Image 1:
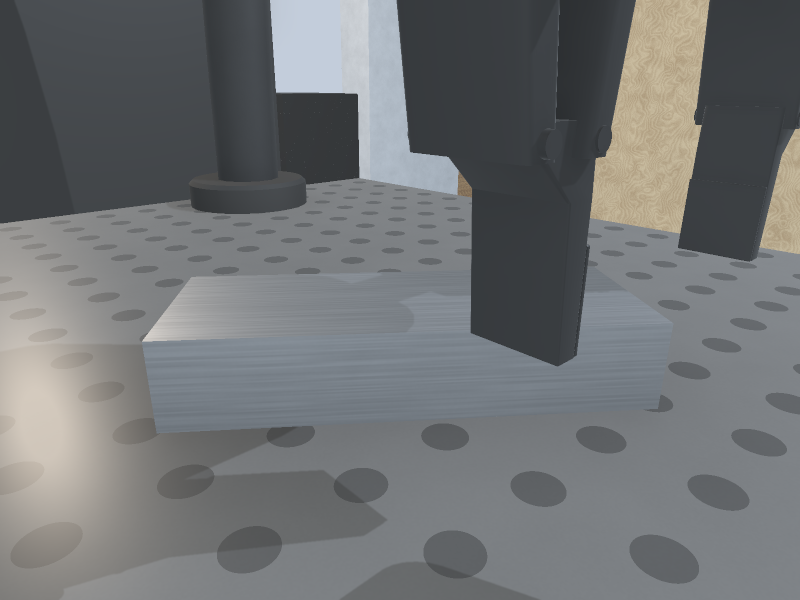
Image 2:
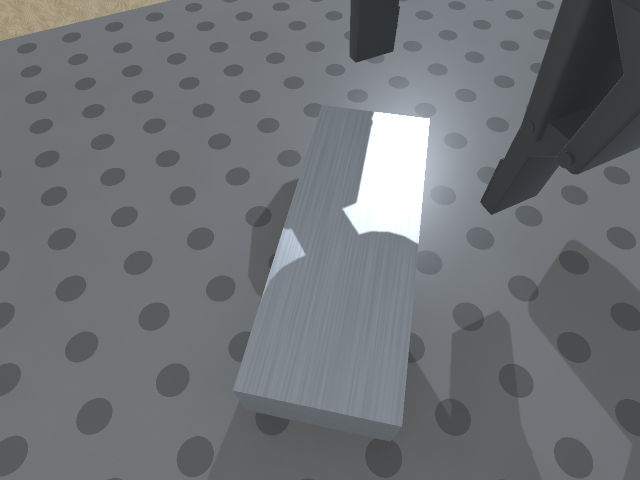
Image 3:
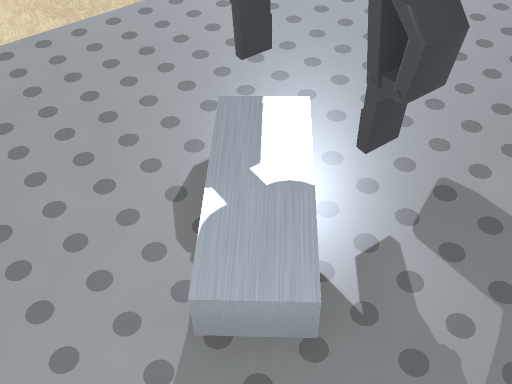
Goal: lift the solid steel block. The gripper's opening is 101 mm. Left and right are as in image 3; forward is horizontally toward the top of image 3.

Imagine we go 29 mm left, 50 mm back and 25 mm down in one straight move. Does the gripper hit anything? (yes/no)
yes
